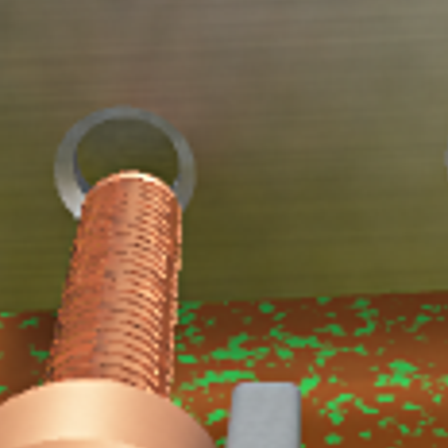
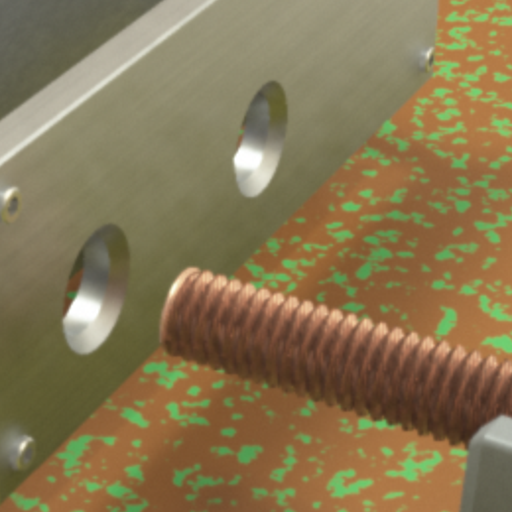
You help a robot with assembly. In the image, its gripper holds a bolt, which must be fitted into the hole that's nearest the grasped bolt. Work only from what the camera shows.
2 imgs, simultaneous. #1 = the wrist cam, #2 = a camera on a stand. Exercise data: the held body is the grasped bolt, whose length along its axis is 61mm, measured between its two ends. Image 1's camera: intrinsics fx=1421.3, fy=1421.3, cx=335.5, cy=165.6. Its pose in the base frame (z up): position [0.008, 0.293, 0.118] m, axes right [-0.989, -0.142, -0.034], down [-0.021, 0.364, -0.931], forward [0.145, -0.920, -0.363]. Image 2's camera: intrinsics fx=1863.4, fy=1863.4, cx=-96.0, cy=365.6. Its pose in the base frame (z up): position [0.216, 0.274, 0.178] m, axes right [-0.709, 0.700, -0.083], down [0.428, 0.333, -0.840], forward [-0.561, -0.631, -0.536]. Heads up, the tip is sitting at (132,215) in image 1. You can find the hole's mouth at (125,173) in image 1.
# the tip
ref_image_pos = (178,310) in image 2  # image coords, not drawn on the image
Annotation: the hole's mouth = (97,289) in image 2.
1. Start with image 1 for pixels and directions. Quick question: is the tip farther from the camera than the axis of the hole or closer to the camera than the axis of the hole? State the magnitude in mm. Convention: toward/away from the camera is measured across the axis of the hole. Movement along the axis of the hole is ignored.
0.6 mm farther
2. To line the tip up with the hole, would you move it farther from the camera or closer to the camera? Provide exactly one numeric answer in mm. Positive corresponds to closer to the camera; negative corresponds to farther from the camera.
+0.6
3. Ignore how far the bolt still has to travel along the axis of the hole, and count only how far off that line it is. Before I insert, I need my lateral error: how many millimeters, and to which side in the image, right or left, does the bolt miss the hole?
2.0 mm, right
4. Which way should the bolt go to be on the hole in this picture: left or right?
left
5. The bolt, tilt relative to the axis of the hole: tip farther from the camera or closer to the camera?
closer
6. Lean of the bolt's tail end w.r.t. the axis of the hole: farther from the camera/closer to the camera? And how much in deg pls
3.1° farther
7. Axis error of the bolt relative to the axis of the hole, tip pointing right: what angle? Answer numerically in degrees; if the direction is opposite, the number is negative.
-2.3
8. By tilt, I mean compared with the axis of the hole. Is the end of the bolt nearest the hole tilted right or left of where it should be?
left
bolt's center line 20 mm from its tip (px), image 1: (119,302)
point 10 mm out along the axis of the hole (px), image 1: (116,204)
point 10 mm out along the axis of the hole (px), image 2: (166,307)
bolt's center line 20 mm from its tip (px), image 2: (326,355)
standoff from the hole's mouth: 10.9 mm
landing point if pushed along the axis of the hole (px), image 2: (104,290)
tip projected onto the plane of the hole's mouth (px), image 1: (140,181)
